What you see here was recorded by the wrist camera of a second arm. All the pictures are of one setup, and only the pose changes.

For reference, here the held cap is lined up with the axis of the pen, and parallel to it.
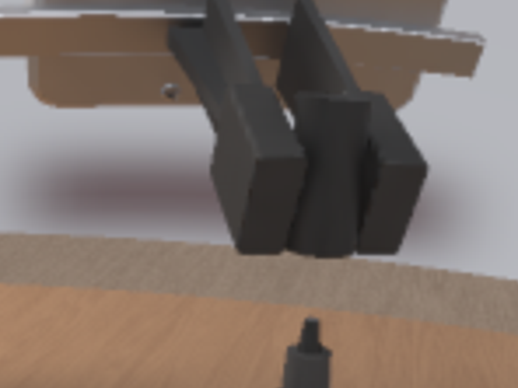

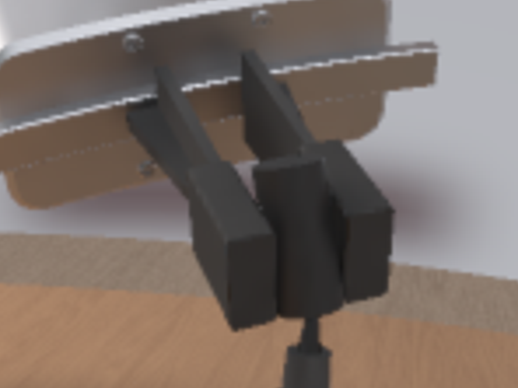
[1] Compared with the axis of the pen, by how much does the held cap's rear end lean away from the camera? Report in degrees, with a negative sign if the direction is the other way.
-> -1.5
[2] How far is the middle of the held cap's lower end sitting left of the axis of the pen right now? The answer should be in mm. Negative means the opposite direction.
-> +0.7
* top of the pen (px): (312, 319)
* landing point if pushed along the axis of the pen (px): (309, 316)

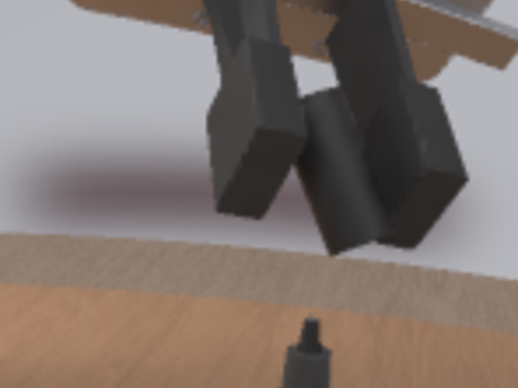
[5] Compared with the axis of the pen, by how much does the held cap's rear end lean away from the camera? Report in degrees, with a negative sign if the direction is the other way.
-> +11.4
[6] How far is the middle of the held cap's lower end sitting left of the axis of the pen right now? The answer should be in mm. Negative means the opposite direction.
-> -9.0
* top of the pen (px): (312, 319)
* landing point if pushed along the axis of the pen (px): (354, 325)

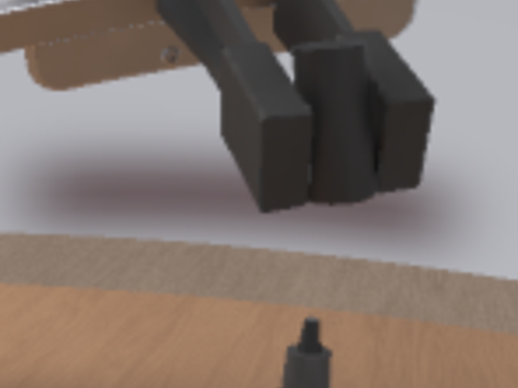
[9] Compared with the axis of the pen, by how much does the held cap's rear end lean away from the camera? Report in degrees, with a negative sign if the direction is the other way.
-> -5.9
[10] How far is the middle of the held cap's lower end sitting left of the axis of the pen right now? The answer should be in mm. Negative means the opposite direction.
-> -3.3
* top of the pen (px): (312, 319)
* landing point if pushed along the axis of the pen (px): (328, 313)

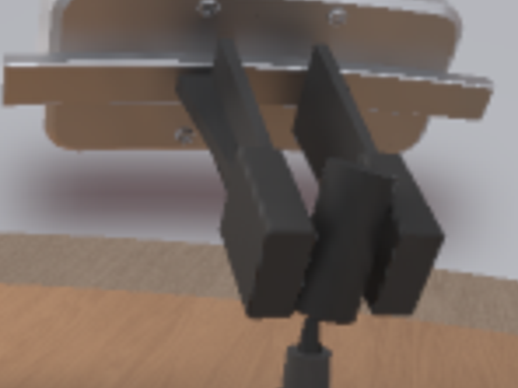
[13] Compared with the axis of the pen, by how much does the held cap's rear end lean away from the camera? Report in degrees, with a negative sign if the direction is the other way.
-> +2.9
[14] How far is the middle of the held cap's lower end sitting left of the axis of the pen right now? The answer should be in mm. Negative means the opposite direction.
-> -1.9
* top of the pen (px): (312, 319)
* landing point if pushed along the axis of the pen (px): (321, 319)

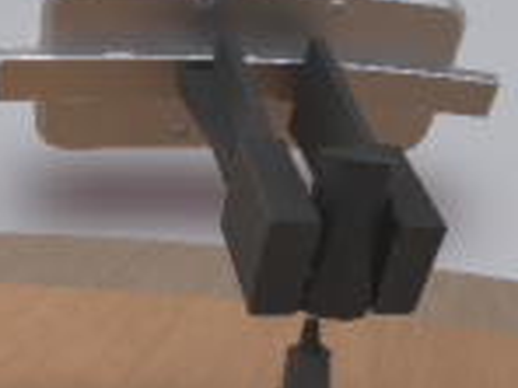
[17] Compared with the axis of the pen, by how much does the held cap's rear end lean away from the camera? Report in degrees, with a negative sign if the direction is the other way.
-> -0.8
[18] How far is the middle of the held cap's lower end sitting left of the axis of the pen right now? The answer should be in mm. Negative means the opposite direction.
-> -3.5
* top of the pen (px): (312, 319)
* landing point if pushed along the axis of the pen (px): (327, 331)

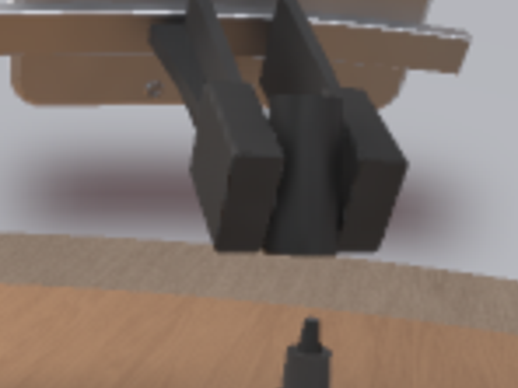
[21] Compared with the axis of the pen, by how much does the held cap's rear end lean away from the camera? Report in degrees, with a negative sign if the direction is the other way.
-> +11.6
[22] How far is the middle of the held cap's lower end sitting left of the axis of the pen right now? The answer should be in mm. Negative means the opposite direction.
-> +3.7
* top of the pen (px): (312, 319)
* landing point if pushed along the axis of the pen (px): (294, 323)
